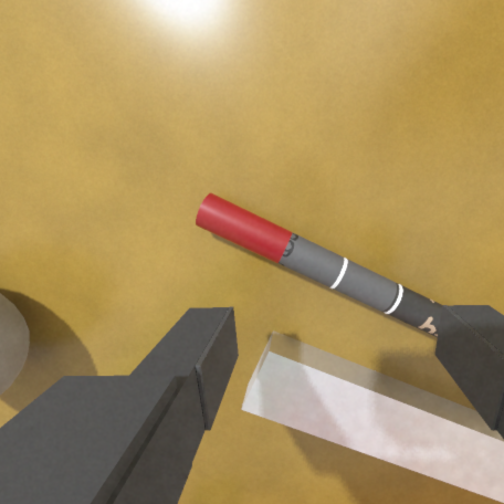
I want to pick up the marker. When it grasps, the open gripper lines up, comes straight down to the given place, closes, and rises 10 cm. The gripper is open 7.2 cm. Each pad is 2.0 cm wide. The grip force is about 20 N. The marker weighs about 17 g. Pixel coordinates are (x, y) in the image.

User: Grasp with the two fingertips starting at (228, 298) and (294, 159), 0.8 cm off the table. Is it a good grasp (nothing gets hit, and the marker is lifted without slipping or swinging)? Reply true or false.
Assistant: true
